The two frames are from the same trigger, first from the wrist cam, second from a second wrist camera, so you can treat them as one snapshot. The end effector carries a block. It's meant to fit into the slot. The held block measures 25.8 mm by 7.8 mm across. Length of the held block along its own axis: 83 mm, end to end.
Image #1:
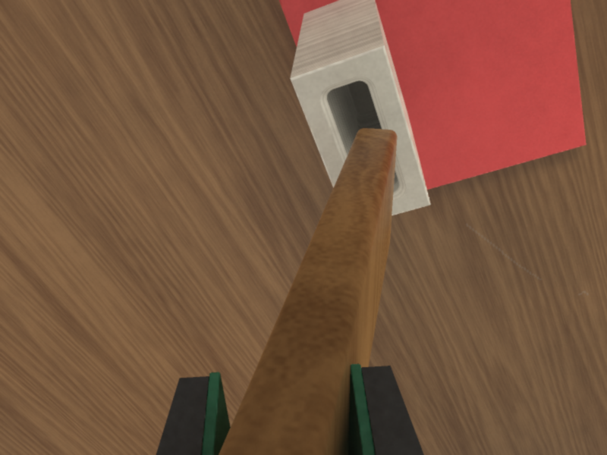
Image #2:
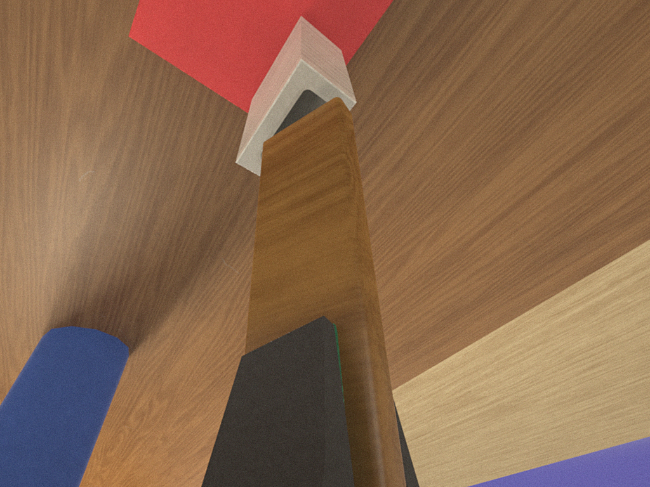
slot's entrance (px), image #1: (364, 146)
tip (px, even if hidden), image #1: (374, 189)
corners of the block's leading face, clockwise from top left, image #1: (360, 130), (393, 132), (386, 243), (356, 240)
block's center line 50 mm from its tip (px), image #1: (331, 347)
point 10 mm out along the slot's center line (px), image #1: (366, 169)
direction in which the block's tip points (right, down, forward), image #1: [0.22, -0.46, 0.86]
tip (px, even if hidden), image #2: (305, 129)
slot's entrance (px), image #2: (292, 134)
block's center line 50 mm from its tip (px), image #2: (309, 293)
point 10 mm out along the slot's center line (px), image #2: (292, 151)
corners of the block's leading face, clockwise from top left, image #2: (264, 142), (337, 96), (350, 115), (278, 156)
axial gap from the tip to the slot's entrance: 7.1 mm
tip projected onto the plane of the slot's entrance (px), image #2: (305, 118)
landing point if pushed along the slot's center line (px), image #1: (372, 172)
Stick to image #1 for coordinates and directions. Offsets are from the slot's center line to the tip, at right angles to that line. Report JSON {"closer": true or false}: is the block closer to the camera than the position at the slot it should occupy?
{"closer": false}
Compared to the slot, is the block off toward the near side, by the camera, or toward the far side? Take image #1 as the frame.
Toward the far side, 6.3 mm.
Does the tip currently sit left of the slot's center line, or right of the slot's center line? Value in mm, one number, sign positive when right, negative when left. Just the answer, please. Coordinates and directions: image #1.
1.1
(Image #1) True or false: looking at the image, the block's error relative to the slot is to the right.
True
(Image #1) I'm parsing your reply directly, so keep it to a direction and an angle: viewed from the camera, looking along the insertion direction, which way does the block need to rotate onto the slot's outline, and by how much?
counterclockwise 19°
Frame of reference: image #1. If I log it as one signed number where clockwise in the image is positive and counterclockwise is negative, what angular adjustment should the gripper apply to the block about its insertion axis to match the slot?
-19°
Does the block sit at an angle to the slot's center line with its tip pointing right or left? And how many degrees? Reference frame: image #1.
right, 8°
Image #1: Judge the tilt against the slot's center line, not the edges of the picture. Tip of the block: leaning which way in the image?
Right
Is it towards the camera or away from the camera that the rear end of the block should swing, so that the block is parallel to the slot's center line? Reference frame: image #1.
away
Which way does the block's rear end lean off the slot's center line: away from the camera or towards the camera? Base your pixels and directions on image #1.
towards
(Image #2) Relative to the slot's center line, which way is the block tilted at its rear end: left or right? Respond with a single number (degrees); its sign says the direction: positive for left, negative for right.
0
